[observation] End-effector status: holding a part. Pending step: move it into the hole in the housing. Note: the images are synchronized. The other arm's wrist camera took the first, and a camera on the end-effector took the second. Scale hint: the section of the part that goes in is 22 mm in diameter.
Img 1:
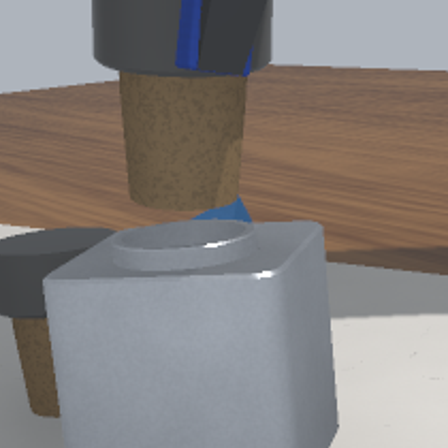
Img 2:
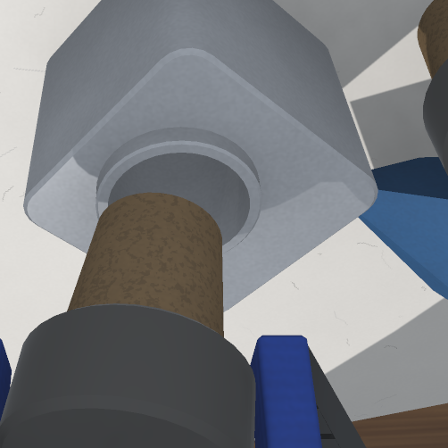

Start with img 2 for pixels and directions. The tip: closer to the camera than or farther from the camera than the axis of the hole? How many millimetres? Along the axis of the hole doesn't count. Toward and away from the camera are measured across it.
Closer, 1 mm
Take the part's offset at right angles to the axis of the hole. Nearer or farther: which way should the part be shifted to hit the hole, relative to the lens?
Farther
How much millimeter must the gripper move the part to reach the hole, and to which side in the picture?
3 mm to the right
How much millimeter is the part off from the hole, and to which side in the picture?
3 mm to the left
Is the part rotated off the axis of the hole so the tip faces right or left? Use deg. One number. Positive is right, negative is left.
8
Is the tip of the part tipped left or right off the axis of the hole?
Right
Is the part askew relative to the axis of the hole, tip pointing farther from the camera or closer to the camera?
Closer
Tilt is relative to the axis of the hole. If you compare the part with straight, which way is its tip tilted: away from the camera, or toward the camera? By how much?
Toward the camera, 2 degrees
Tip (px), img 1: (184, 196)
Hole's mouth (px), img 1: (184, 233)
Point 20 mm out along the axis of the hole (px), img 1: (172, 125)
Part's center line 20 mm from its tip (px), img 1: (183, 86)
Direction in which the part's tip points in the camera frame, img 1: [-0.05, 0.95, 0.32]
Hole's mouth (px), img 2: (178, 208)
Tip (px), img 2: (158, 238)
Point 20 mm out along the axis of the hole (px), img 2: (184, 303)
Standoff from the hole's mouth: 8 mm
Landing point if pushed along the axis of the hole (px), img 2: (157, 205)
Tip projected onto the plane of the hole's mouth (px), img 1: (188, 236)
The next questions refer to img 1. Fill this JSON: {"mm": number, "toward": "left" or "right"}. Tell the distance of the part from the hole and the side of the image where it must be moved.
{"mm": 1, "toward": "left"}
